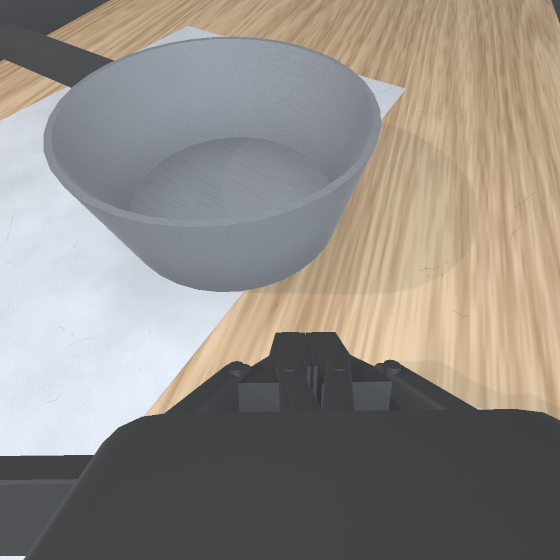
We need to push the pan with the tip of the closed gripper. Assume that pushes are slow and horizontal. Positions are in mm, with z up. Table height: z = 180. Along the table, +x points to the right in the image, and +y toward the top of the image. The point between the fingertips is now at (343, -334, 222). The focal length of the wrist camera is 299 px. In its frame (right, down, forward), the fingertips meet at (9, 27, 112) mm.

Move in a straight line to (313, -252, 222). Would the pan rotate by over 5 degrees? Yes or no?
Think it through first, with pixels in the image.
The push goes from (305, 352) to (239, 196).
In the image, it goes mostly up.
The center of mass is at (221, 169). Projected to the push's height, it's at (216, 145).
The push's line passes through the center of mass.
Pushing up, through the center of mass, slides it with almost no turn.
Answer: No
